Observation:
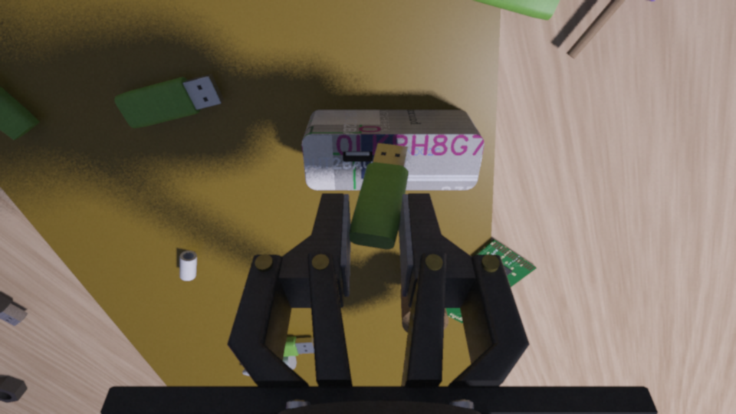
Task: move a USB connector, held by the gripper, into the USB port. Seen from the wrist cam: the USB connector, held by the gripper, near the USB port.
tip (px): (392, 148)
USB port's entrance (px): (357, 156)
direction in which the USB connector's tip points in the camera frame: [0.20, -0.77, 0.61]
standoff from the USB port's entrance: 4.9 mm
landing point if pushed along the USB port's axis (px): (392, 143)
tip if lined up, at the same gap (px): (357, 162)

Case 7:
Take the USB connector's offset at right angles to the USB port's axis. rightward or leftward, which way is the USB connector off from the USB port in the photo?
rightward

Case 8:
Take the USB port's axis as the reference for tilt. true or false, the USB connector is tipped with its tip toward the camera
true

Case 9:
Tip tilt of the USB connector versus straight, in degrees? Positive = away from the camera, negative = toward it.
-16.8°

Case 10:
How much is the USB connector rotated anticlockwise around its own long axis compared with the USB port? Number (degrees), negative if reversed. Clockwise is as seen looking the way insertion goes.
0.0

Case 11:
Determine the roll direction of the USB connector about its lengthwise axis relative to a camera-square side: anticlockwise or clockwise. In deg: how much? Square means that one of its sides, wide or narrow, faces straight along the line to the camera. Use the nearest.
anticlockwise, 8.4 degrees

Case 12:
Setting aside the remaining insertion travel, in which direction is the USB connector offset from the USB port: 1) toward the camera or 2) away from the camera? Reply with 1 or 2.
1

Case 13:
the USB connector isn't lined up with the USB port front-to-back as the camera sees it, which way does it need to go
back, away from the camera
